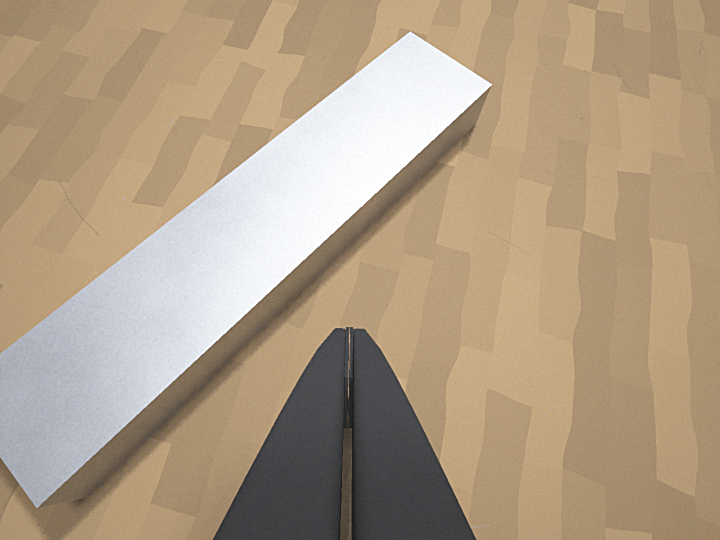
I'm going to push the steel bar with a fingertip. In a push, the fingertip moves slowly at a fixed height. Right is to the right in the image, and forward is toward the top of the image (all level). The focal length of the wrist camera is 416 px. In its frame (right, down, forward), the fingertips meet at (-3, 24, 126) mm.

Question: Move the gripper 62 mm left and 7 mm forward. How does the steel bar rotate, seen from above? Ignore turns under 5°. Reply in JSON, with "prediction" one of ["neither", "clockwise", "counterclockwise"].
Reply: {"prediction": "clockwise"}

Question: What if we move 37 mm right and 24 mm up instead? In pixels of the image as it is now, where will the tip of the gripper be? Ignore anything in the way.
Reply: (493, 330)

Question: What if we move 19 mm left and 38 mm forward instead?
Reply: (293, 235)

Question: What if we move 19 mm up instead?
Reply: (349, 333)
